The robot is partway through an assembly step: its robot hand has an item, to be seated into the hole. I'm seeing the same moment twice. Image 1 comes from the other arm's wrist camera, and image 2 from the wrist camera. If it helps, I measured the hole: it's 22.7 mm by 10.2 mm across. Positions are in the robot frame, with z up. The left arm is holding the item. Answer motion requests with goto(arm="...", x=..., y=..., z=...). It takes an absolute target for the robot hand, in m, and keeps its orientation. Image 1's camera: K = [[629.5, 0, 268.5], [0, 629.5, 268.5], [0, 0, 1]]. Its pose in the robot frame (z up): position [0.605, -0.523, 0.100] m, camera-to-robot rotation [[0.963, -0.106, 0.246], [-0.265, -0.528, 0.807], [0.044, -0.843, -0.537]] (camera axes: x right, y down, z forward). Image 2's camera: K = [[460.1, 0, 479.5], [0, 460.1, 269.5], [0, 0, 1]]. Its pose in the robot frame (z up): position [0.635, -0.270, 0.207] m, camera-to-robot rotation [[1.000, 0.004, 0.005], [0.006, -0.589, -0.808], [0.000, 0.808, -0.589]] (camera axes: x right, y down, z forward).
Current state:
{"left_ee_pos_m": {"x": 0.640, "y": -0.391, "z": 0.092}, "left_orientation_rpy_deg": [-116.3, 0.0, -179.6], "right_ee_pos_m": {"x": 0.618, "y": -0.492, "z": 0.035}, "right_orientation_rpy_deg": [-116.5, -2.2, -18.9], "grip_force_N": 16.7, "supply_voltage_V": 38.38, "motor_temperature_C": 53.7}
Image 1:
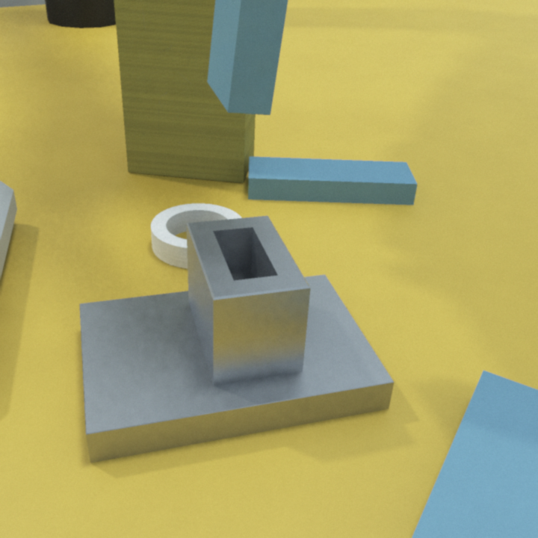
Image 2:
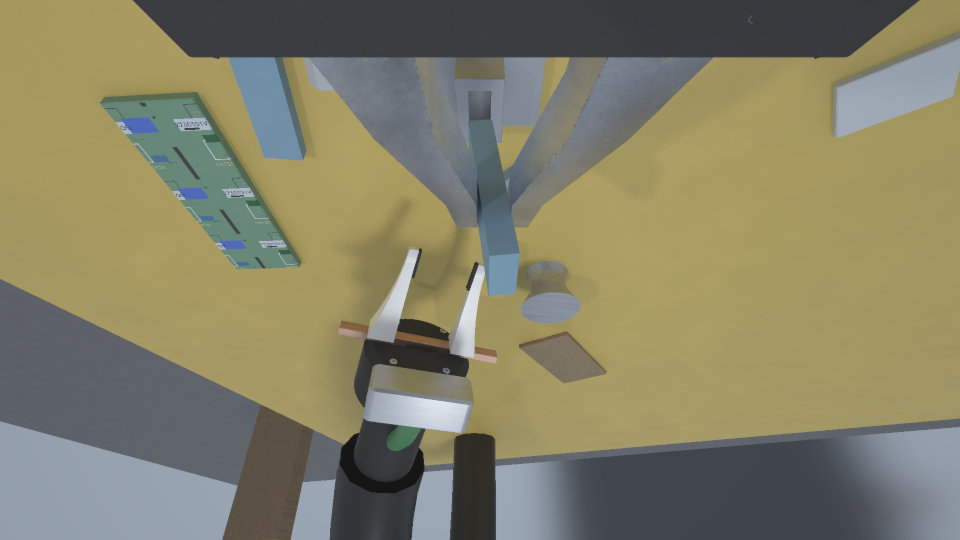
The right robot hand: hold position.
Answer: goto(arm="right", x=0.618, y=-0.492, z=0.035)

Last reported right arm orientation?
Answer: [-116.5, -2.2, -18.9]

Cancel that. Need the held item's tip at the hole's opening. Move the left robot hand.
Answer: goto(arm="left", x=0.640, y=-0.401, z=0.058)
